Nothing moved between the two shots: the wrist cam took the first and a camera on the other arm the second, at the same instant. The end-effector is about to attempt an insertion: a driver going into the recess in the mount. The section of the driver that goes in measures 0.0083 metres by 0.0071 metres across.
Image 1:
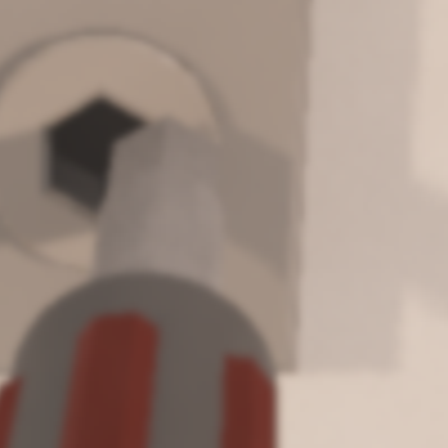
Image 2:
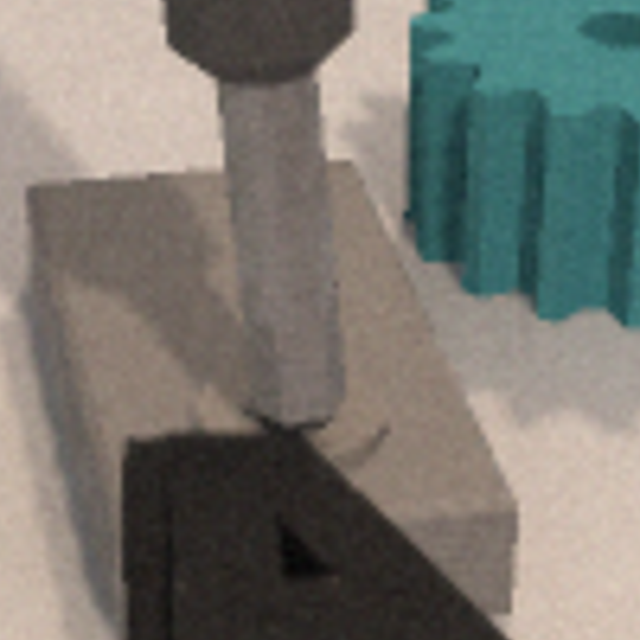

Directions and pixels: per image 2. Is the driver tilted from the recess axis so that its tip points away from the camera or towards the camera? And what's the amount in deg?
Towards, 3°

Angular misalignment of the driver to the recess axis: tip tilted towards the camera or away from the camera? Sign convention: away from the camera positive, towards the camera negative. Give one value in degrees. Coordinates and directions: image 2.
-3

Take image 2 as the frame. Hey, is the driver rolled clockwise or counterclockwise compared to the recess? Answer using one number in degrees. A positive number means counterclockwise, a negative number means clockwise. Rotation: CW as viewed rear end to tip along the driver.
0

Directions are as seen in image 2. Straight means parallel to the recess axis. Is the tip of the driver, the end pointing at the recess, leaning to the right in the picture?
Yes

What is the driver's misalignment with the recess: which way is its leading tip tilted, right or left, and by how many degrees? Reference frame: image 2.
Right, 6 degrees

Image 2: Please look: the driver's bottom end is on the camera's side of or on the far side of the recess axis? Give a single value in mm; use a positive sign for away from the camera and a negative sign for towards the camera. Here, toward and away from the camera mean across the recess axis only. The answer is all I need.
-4.5
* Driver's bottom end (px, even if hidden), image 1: (167, 170)
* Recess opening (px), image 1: (101, 158)
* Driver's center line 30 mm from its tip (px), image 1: (147, 361)
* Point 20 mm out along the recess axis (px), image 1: (100, 248)
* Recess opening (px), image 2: (290, 404)
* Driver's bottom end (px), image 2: (299, 406)
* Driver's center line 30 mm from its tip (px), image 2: (267, 83)
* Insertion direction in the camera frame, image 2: [0.04, 0.82, 0.57]
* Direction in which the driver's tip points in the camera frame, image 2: [0.13, 0.84, 0.52]
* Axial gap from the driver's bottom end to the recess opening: 2.6 mm
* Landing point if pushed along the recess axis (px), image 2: (299, 432)
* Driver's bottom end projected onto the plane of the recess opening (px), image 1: (166, 159)

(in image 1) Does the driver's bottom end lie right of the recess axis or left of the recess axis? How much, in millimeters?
Right, 4.6 mm
